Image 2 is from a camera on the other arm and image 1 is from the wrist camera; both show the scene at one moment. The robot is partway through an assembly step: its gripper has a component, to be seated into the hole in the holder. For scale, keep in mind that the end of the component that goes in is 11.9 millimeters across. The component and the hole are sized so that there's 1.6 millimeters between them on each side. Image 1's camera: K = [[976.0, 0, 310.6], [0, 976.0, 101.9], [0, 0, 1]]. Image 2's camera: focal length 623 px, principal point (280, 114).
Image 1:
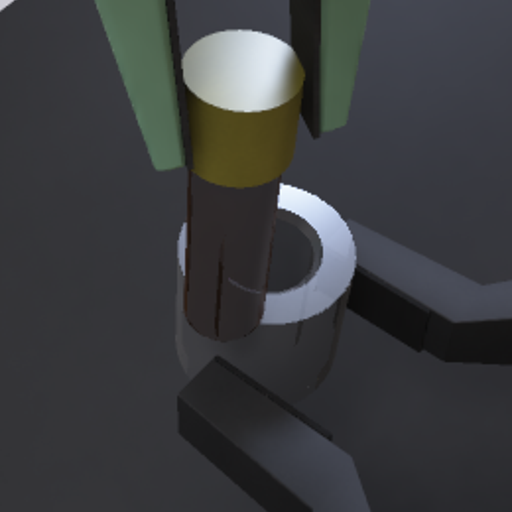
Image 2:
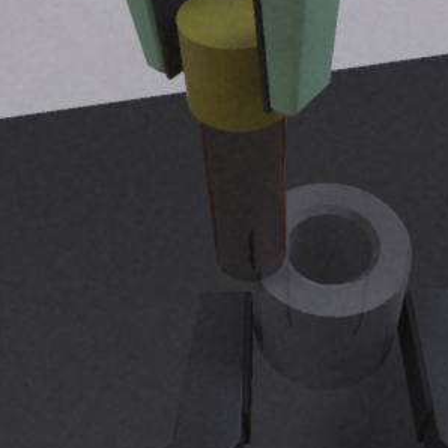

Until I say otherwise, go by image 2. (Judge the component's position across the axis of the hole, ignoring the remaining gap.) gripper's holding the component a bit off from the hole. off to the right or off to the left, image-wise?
to the left
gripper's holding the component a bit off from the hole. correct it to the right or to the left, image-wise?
to the right
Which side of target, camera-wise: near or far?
Near.
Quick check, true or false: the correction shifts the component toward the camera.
False
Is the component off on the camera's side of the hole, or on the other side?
the camera's side
